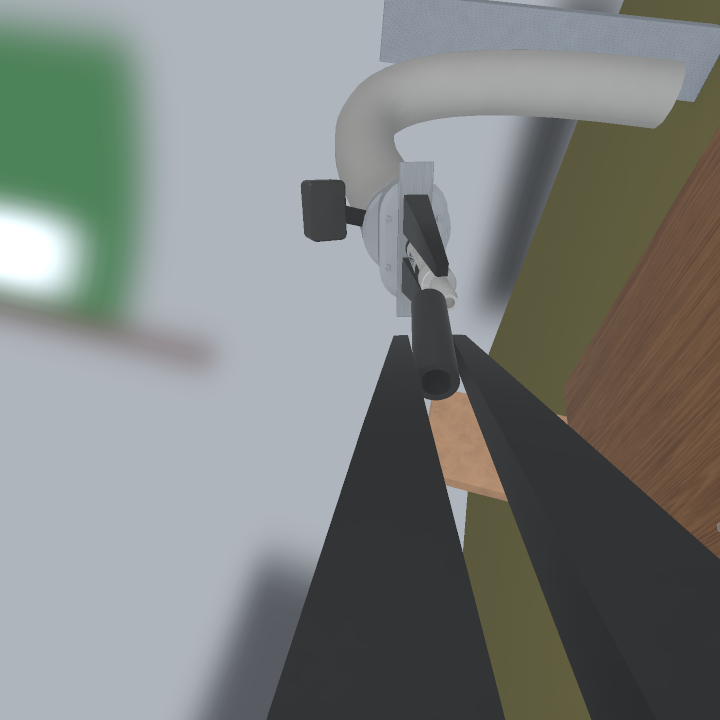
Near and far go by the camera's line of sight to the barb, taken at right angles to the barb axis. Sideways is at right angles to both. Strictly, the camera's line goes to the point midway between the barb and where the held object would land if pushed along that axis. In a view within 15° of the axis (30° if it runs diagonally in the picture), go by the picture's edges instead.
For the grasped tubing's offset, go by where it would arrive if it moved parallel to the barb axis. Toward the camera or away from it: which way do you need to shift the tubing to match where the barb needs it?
Away
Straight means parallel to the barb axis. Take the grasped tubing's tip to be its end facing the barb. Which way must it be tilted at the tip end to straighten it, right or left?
left
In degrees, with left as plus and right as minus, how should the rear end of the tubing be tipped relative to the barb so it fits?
-8°
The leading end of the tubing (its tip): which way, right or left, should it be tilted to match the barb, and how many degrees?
Left, 8°
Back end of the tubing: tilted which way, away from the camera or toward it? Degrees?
Away from the camera, 7°
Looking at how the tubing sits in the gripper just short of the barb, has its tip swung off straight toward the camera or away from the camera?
Its tip has swung 7° toward the camera.
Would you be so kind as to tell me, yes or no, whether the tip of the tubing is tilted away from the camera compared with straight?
No
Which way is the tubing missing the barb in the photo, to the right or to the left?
It's missing it to the left.
